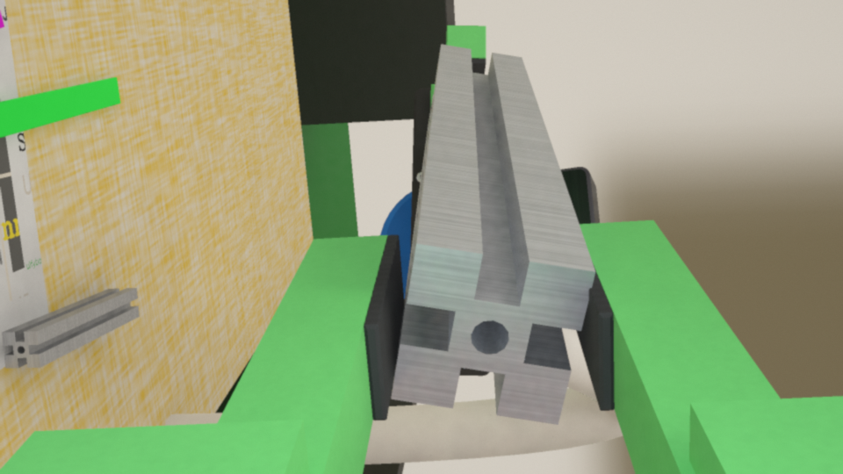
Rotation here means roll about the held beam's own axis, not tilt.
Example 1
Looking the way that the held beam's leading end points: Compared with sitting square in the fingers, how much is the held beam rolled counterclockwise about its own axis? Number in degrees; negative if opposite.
-13

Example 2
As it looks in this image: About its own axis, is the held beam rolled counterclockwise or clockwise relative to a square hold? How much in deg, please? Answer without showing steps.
clockwise, 13°

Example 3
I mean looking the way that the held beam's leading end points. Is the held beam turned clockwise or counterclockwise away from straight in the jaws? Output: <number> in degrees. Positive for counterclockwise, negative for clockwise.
-13

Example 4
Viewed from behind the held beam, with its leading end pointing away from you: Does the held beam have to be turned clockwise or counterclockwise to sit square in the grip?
counterclockwise
